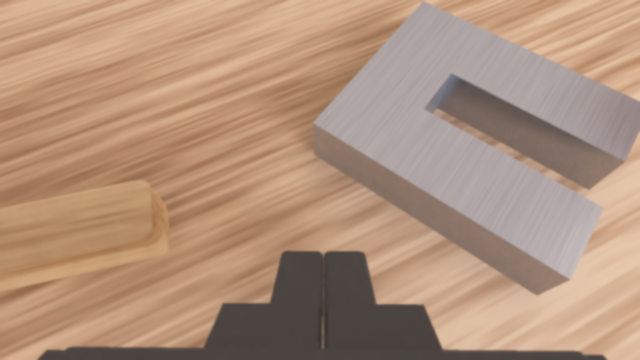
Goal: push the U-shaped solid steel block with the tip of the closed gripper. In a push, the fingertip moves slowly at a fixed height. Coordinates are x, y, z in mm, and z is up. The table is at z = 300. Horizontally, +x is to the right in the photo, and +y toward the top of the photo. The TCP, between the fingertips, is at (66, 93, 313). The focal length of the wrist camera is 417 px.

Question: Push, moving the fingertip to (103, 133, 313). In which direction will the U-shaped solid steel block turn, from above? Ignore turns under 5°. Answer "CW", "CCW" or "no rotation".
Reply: no rotation

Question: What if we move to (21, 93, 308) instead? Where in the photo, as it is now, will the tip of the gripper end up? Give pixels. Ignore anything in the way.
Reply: (192, 274)

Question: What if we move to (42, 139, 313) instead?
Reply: (259, 150)

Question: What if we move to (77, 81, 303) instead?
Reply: (354, 311)
